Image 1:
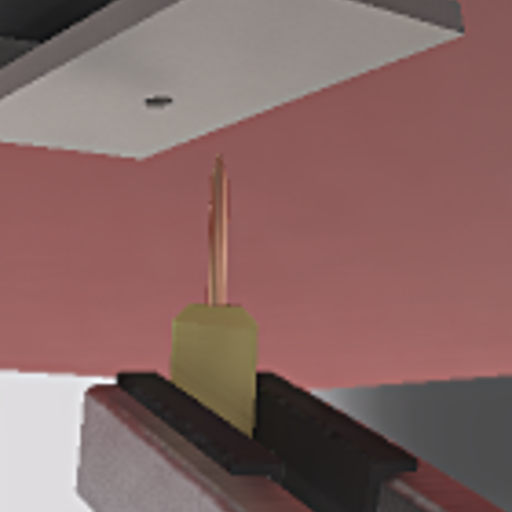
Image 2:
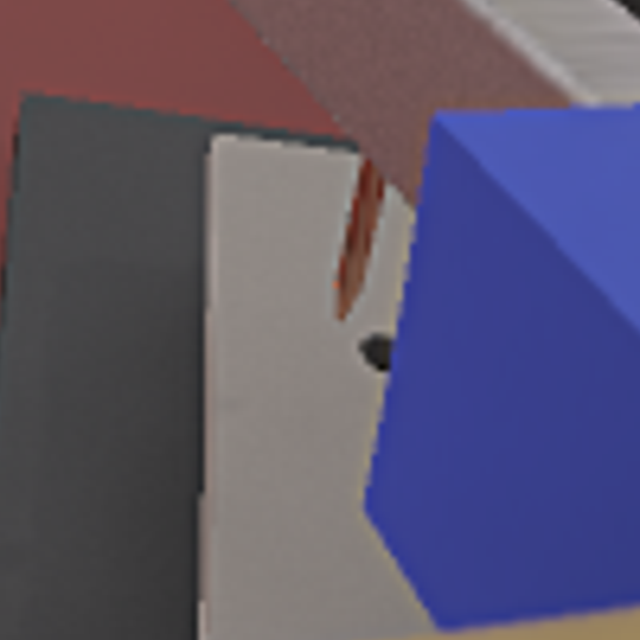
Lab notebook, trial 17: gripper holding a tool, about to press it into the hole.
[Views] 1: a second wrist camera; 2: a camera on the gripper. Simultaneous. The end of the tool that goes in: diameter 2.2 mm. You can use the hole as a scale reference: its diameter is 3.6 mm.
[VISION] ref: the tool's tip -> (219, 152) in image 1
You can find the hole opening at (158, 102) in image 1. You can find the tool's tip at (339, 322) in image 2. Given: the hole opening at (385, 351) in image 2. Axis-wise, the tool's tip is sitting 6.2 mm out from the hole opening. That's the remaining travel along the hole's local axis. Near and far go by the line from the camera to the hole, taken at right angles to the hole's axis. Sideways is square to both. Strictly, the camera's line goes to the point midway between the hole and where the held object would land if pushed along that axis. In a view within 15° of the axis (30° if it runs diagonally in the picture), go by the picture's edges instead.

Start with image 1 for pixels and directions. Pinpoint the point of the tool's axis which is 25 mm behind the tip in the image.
(213, 371)
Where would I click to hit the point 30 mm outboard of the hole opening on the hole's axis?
(177, 363)
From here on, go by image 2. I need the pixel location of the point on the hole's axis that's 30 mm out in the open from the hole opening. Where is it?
(498, 59)
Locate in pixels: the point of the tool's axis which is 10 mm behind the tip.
(366, 208)
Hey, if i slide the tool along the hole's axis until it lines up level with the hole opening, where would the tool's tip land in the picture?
(318, 376)
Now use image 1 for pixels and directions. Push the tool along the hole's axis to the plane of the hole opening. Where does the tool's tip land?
(213, 100)
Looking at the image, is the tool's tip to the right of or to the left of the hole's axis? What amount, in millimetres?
Right, 6.5 mm
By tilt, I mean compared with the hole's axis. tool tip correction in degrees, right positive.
-5
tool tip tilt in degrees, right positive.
5
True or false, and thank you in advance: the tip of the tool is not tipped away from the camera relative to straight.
True
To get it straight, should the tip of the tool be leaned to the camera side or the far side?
Lean it 11° to the far side.
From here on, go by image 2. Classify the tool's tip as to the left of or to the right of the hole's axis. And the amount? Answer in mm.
Left, 4.1 mm
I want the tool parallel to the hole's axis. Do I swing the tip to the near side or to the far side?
Far side
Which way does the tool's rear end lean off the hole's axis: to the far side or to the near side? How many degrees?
Far side, 11°
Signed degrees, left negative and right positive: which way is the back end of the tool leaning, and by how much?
-7°
